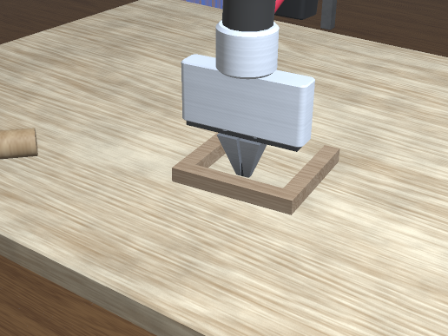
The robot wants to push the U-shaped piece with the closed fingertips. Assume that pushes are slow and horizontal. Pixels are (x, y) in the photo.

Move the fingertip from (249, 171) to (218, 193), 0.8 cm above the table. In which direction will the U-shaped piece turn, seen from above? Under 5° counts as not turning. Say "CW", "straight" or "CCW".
straight
